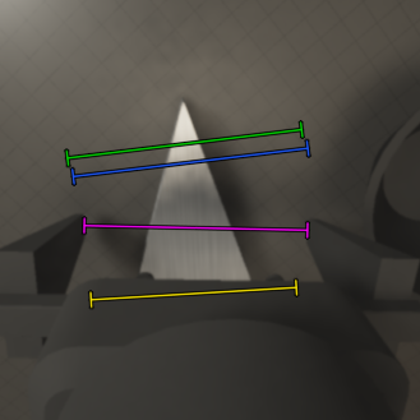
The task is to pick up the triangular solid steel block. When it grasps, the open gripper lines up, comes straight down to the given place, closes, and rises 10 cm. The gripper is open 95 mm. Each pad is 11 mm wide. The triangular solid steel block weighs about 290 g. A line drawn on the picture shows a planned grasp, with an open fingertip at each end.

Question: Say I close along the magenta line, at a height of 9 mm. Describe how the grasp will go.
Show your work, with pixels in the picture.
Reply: Open fingertips: (84, 225) and (307, 230)
Way in: clear.
The fingers overlap it by 10 mm from their tips.
Width at the pads: 39 mm
Once gripped, the pads press on it about 20° from head-on.
Weight: about 290 g
Center of mass: (189, 224), 2 mm horizontally from the middle of where it's gripped
The pads can hold that.
Answer: It's held firmly, and lifts cleanly.
